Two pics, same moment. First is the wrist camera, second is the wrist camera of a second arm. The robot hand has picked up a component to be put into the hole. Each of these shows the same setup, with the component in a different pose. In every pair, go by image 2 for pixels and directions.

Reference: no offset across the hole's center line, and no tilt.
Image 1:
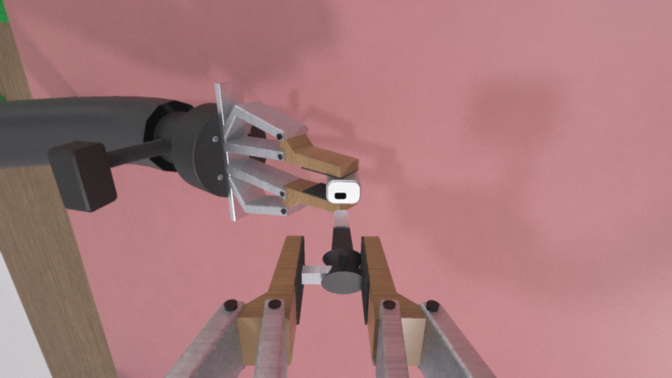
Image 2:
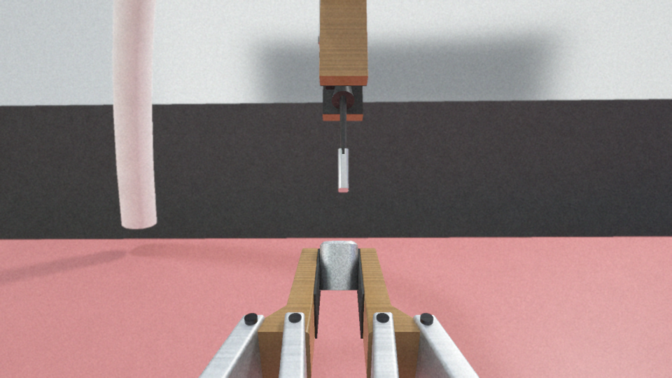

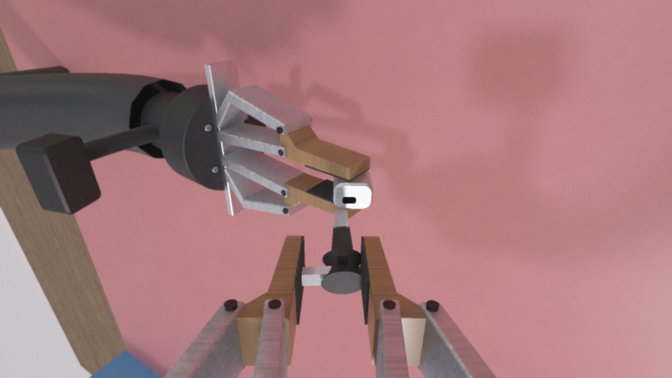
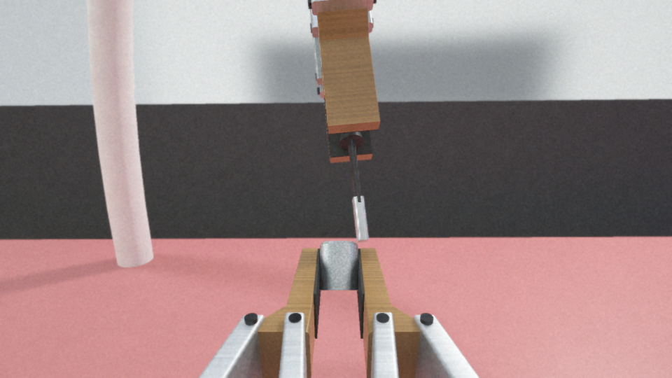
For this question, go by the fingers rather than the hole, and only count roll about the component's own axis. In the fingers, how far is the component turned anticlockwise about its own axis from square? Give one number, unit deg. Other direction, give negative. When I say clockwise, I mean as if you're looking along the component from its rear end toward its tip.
3
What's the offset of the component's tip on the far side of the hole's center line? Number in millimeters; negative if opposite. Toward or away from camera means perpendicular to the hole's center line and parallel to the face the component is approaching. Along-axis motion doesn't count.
-4.6
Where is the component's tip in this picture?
[362, 241]
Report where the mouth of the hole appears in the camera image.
[343, 243]

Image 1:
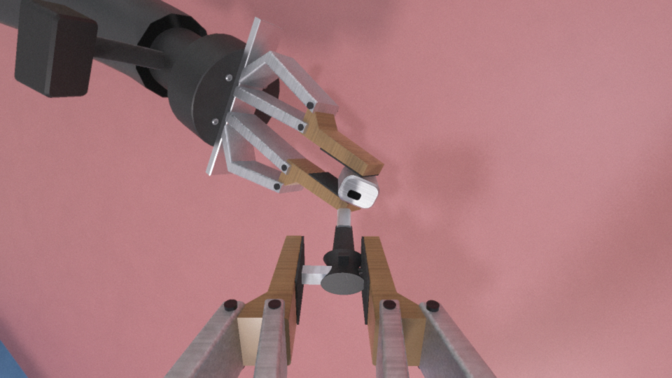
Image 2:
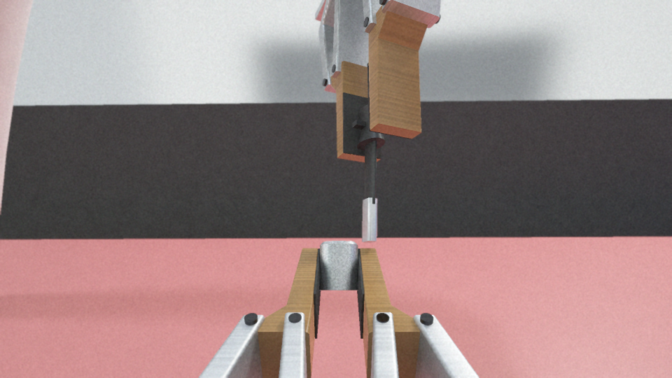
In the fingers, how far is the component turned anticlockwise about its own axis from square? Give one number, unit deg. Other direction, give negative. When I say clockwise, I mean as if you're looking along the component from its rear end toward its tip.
0
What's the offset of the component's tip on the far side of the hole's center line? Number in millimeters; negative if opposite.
-0.5
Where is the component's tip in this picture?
[369, 241]
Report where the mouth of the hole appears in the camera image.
[343, 243]

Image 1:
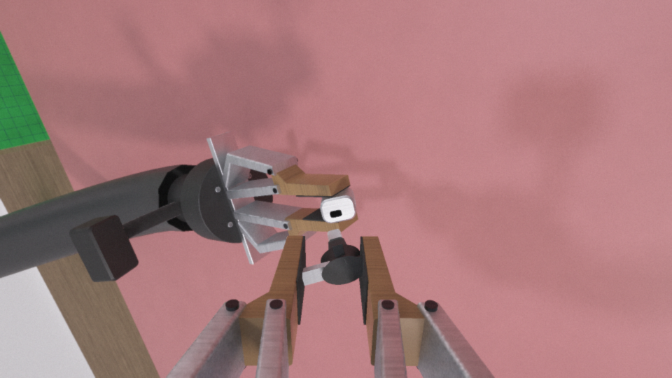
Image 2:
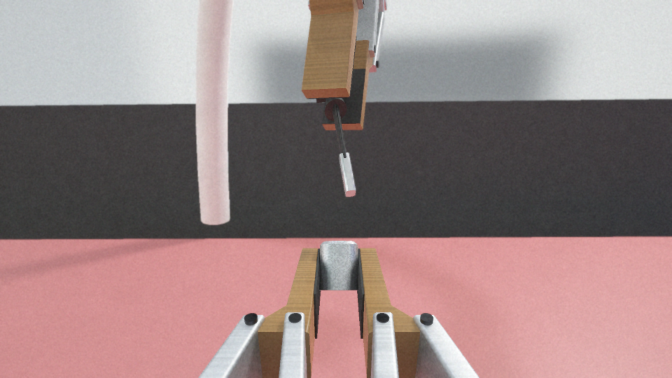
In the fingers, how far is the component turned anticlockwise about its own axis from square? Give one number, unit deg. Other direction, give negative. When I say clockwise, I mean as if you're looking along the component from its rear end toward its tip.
15
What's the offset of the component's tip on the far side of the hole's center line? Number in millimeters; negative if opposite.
-1.4
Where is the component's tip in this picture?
[350, 193]
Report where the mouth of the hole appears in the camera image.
[343, 243]
